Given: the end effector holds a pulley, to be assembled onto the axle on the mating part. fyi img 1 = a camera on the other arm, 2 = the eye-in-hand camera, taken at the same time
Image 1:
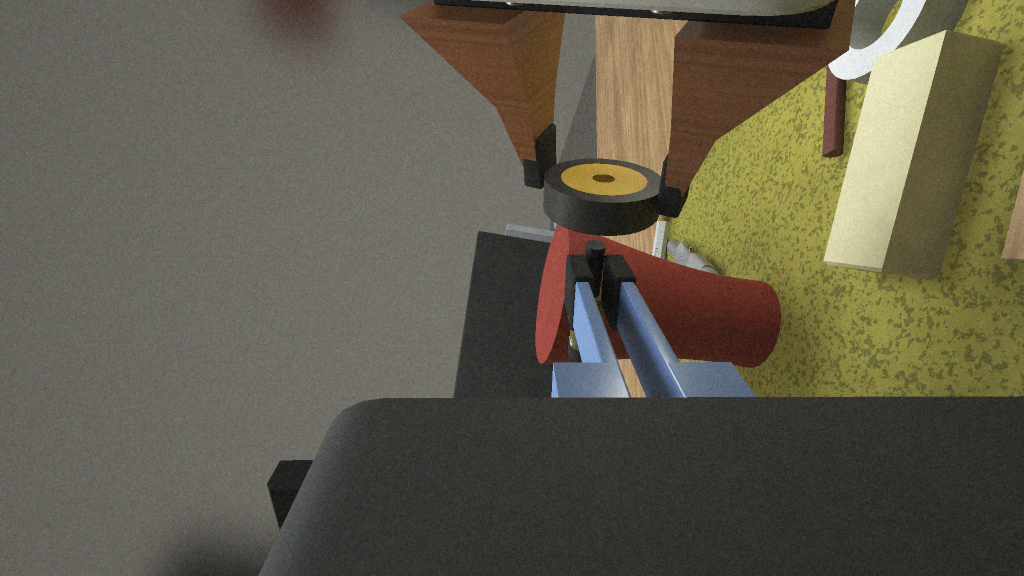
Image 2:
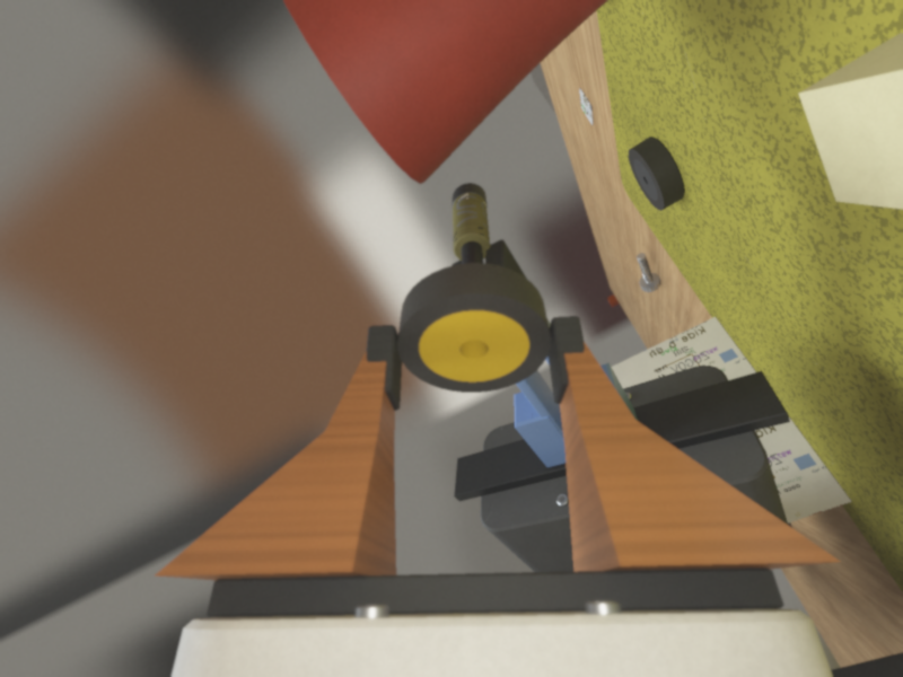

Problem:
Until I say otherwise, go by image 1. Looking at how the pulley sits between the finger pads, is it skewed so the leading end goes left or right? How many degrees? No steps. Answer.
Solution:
0°

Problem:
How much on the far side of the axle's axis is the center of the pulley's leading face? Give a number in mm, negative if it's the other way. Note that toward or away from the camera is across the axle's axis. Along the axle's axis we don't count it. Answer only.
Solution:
2.4

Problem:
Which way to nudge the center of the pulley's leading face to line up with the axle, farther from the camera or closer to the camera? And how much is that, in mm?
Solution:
closer, 2.4 mm
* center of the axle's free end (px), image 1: [595, 244]
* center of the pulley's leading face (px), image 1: [599, 210]
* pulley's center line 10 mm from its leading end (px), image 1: [603, 181]
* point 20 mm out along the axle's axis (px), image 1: [602, 189]
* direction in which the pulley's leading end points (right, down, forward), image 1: [-0.01, 0.83, 0.55]
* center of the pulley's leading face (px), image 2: [472, 317]
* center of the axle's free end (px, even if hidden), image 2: [474, 293]
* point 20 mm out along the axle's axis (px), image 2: [476, 347]
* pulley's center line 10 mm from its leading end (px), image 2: [473, 346]
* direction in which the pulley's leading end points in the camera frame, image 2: [0.00, -0.75, 0.66]
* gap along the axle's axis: 11.5 mm
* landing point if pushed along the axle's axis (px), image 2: [471, 287]
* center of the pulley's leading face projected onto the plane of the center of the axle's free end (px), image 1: [596, 241]

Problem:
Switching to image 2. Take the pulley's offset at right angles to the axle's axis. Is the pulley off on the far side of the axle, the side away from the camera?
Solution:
No

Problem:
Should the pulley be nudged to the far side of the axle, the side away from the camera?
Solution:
Yes
